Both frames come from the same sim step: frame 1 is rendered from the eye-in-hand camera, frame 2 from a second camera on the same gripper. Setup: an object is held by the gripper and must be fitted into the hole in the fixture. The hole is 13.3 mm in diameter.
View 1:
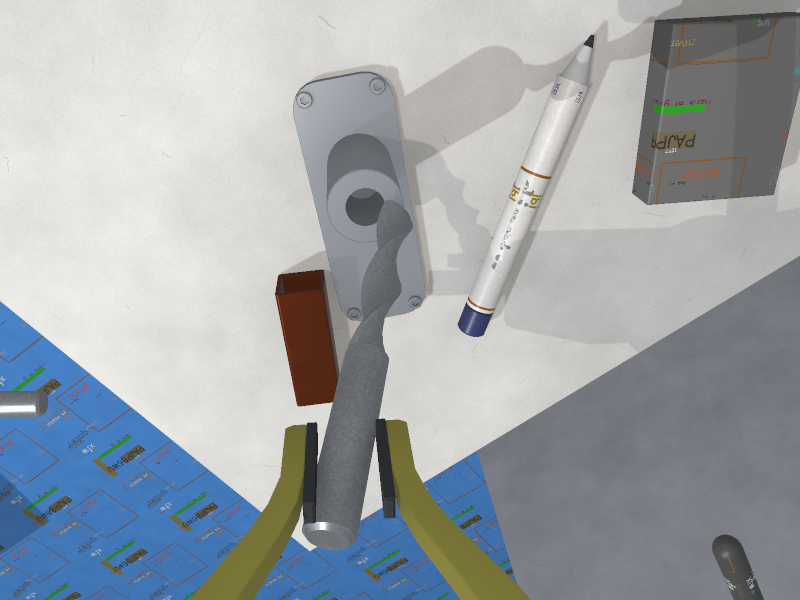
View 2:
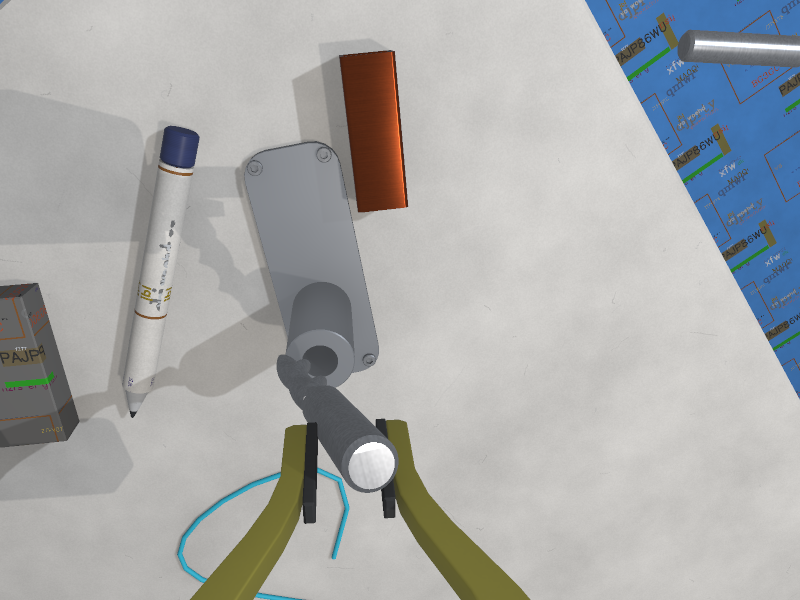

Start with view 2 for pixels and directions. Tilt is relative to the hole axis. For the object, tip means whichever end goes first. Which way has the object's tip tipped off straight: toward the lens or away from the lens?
Away from the lens, by 19°.
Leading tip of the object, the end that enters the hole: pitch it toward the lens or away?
Toward the lens
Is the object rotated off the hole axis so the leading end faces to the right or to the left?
Left
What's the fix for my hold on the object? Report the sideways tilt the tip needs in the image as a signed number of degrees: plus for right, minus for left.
10°
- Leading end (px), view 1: [397, 211]
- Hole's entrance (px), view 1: [365, 207]
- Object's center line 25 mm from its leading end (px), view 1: [387, 262]
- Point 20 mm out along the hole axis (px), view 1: [368, 229]
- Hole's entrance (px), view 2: [320, 361]
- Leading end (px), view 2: [290, 365]
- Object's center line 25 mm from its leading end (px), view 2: [301, 379]
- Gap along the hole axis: 3.4 mm
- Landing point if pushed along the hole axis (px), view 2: [291, 361]
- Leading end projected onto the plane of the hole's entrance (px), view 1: [397, 208]
